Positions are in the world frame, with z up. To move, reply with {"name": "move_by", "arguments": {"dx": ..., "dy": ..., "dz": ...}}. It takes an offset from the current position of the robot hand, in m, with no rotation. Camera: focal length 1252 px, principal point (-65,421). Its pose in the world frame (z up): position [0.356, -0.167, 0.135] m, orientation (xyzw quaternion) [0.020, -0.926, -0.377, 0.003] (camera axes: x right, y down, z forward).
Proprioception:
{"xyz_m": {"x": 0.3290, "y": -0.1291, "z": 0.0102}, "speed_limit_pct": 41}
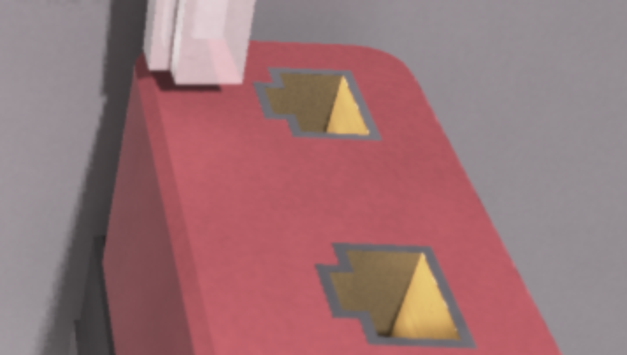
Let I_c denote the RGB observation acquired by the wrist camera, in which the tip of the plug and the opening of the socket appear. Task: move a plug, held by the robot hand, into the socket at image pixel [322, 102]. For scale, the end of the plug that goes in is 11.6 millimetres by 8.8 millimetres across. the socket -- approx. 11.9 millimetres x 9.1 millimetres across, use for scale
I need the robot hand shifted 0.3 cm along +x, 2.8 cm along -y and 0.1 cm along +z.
{"name": "move_by", "arguments": {"dx": 0.0030, "dy": -0.0280, "dz": 0.0010}}

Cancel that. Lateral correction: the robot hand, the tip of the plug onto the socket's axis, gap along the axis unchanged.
{"name": "move_by", "arguments": {"dx": -0.0132, "dy": 0.0000, "dz": 0.0016}}
